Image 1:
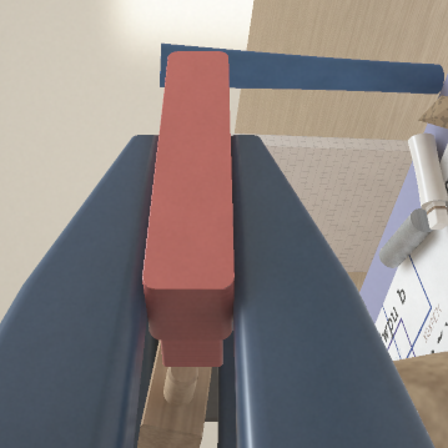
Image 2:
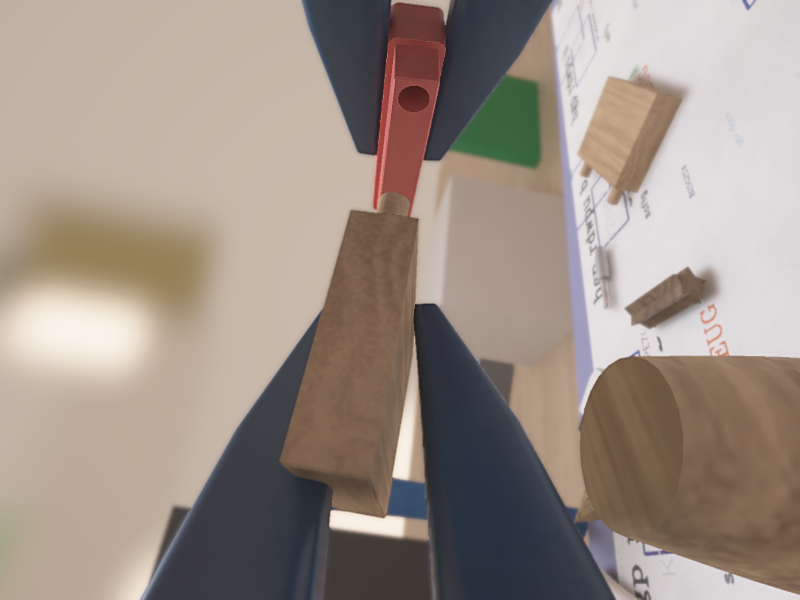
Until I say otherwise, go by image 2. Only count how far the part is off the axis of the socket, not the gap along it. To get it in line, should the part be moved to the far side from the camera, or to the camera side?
To the camera side, 6.7 mm.
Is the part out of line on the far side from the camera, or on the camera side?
On the far side from the camera, 6.7 mm.
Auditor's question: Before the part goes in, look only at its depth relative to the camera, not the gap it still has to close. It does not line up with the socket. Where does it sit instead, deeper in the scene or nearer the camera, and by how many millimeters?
Deeper in the scene, 6.7 mm
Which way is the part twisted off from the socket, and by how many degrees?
Counterclockwise, 7.1°
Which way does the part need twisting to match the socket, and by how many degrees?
Clockwise, 7.1°
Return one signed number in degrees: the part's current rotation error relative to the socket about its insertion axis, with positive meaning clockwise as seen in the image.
-7.1
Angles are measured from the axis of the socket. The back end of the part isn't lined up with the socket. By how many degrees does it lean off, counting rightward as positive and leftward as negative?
-8.4°
